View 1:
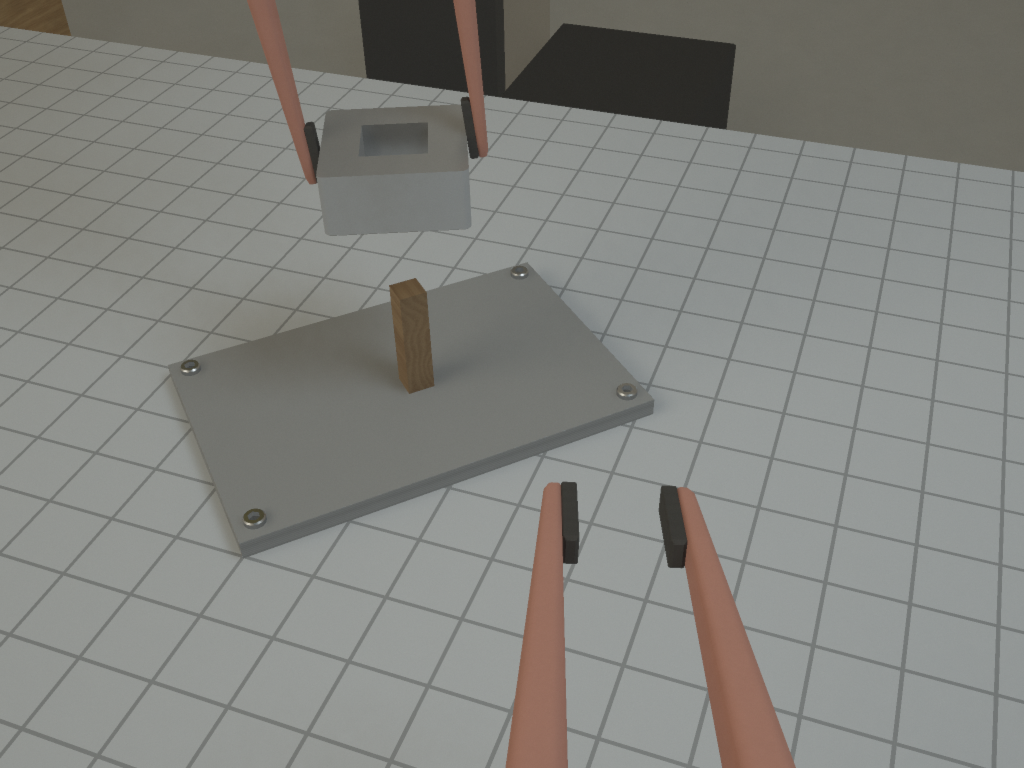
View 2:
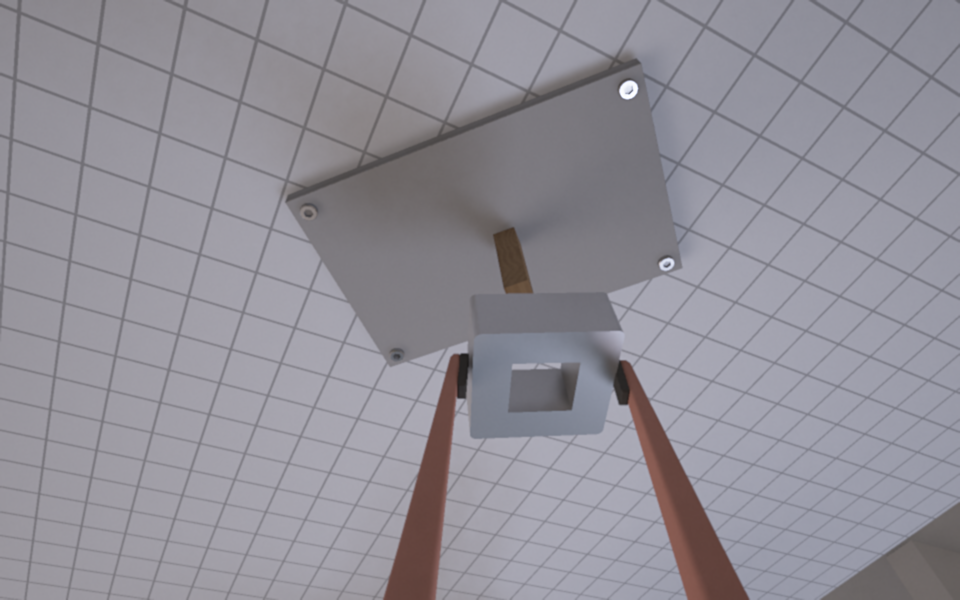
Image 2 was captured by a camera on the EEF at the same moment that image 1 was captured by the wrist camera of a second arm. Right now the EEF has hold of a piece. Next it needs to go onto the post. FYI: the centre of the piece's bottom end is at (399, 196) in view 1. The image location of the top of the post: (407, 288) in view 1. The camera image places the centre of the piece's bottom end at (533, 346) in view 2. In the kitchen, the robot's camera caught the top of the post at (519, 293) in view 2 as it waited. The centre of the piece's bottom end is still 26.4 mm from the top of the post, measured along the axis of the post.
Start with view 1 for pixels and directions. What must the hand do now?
Twist the piece 22.5 degrees anticlockwise, as seen from its back end. Then slide it straight on.
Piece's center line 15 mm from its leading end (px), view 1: (394, 141)
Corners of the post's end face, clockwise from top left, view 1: (389, 285), (415, 277), (426, 292), (399, 299)
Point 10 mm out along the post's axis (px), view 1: (404, 256)
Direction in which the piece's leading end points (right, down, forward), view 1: [0.02, 0.77, 0.64]
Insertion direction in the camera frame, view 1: [0.02, 0.77, 0.64]
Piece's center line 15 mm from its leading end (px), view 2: (542, 386)
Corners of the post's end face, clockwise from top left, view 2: (503, 288), (527, 280), (535, 299), (511, 307)
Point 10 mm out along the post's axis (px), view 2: (524, 314)
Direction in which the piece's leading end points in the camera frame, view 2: [-0.08, -0.59, 0.80]
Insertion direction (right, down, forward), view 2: [-0.08, -0.59, 0.80]
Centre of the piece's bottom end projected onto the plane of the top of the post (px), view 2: (520, 288)
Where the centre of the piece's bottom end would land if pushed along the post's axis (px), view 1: (407, 284)
